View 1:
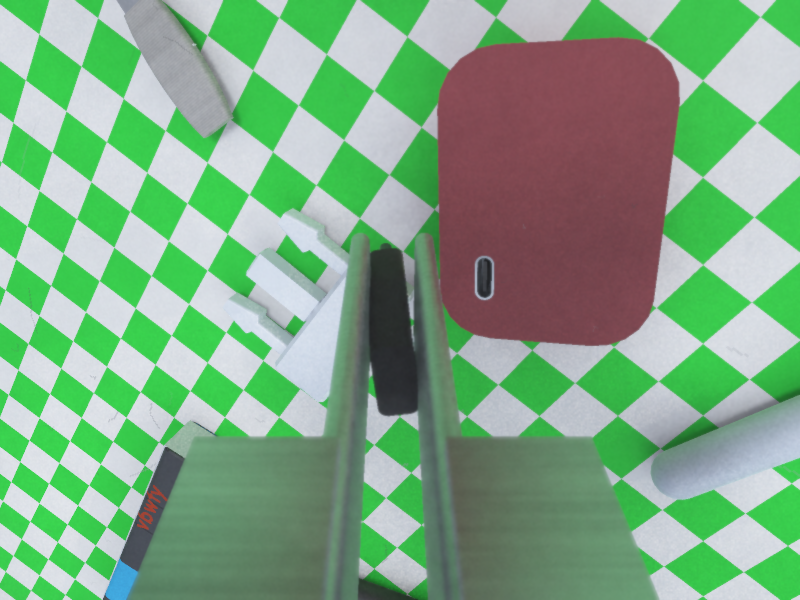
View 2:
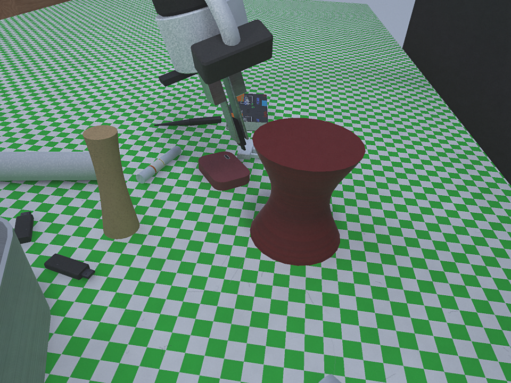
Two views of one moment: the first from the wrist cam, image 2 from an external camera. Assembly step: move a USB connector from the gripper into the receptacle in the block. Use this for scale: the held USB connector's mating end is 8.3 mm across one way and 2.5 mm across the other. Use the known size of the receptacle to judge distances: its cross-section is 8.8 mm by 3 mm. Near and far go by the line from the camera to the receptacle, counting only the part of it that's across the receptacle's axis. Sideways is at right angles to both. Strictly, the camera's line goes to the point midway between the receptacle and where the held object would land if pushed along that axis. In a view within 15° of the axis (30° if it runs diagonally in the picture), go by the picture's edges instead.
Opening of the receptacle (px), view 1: (484, 278)
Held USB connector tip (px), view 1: (387, 261)
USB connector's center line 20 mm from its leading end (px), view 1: (390, 314)
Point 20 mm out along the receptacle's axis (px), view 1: (469, 316)
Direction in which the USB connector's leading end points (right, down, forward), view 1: [-0.03, -0.51, 0.86]
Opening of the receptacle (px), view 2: (227, 156)
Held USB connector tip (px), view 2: (243, 149)
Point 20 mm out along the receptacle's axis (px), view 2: (227, 141)
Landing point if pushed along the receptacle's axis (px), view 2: (243, 155)
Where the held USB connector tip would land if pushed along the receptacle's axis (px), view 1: (398, 248)
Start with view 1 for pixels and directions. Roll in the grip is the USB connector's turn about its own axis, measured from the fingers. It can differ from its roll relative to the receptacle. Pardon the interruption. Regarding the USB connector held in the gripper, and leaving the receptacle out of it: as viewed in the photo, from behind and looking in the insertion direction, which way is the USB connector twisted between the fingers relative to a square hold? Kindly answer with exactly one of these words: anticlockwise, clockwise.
anticlockwise
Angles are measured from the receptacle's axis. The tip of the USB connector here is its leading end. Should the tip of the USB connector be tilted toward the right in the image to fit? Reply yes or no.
yes
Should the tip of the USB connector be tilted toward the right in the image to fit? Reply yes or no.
yes
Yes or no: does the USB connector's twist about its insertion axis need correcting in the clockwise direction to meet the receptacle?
Yes
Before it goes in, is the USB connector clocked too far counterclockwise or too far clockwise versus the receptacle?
counterclockwise
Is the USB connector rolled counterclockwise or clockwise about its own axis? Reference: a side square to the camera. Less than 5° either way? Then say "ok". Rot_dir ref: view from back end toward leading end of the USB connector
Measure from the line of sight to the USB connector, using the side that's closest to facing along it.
ok
